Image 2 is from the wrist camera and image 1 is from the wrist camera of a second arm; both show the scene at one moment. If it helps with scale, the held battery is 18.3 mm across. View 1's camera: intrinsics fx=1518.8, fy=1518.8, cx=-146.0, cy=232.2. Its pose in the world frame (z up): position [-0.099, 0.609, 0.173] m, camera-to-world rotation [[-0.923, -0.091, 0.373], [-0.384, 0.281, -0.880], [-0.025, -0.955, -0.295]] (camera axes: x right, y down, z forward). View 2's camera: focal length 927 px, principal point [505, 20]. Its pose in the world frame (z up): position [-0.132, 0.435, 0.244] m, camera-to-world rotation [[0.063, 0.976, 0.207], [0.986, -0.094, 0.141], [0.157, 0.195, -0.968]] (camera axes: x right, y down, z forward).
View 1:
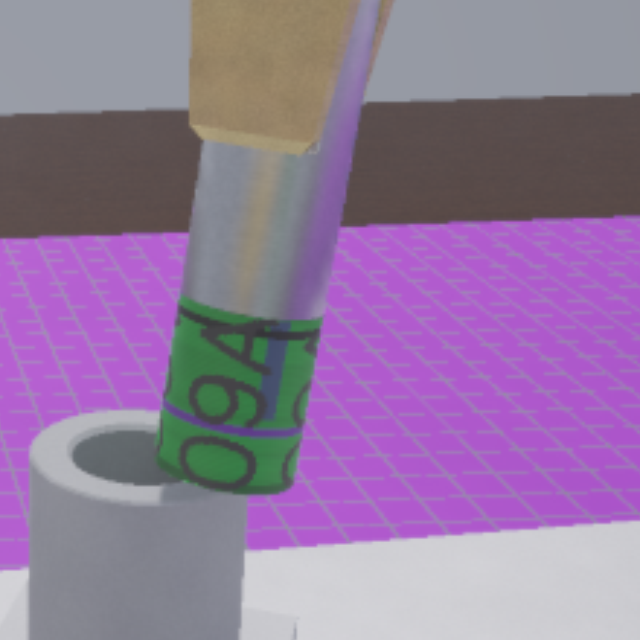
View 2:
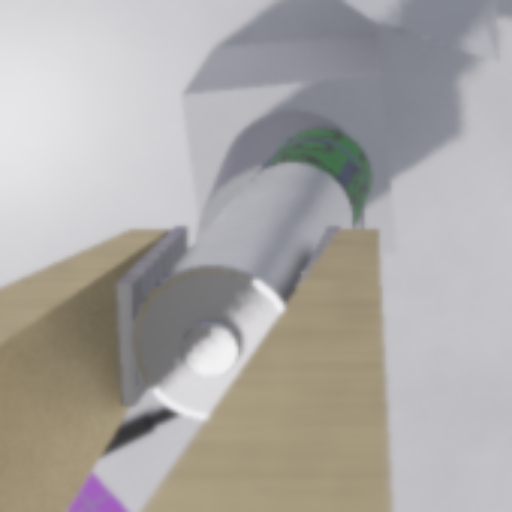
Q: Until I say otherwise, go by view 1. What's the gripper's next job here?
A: Tilt the held battery's tail end 6° left and 7° to the near side, pivoting on its tip. Move the held battery 11 mm left and 11 mm to the far side. Then slide it straight in.
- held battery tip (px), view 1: [222, 471]
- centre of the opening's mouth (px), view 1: [138, 453]
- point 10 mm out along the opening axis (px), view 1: [140, 387]
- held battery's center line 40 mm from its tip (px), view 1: [272, 174]
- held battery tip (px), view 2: [321, 176]
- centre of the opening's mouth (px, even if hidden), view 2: [281, 242]
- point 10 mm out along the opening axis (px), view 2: [276, 266]
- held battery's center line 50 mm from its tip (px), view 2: [248, 289]
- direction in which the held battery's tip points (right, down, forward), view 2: [-0.01, -0.12, 0.99]
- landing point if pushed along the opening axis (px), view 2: [322, 170]
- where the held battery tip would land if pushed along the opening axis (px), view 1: [221, 494]
